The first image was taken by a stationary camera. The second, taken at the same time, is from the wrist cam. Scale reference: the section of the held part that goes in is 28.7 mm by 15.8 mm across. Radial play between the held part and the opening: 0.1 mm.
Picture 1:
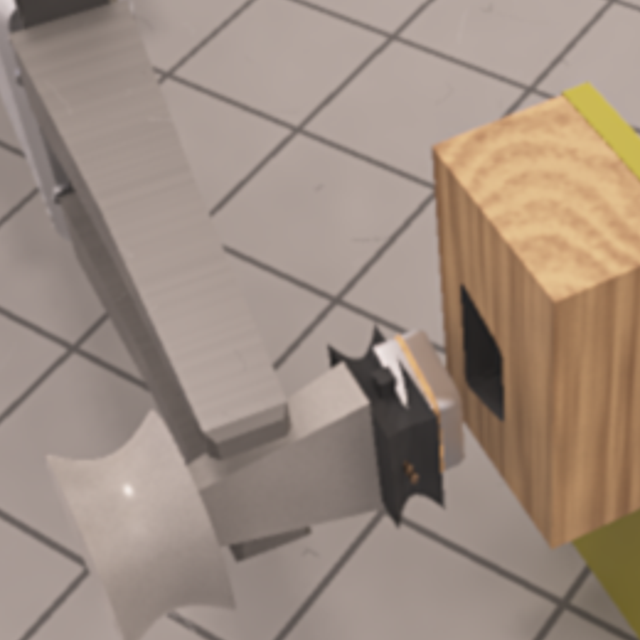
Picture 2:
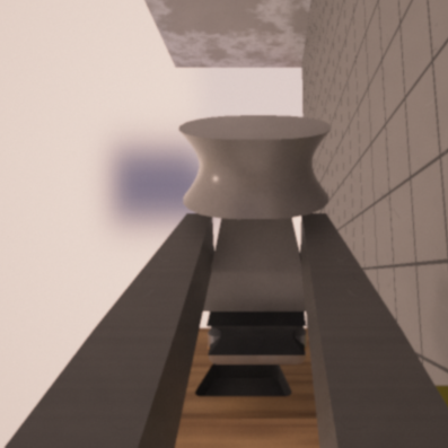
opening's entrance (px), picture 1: [482, 361]
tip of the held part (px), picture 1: [444, 402]
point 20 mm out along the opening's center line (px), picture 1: [385, 402]
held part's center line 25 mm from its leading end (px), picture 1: [320, 456]
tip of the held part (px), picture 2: [258, 347]
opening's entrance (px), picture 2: [244, 377]
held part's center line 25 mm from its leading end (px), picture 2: [257, 275]
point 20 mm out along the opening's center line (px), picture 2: [243, 321]
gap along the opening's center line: 9 mm
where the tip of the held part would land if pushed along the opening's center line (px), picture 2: [258, 373]
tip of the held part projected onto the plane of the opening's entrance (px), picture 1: [488, 383]
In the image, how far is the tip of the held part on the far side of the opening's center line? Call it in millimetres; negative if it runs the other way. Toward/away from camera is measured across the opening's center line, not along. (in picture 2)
2
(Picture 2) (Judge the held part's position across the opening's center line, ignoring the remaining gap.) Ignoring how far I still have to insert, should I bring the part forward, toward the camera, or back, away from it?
I should bring it forward.
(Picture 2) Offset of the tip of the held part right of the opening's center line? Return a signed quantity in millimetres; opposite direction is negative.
4
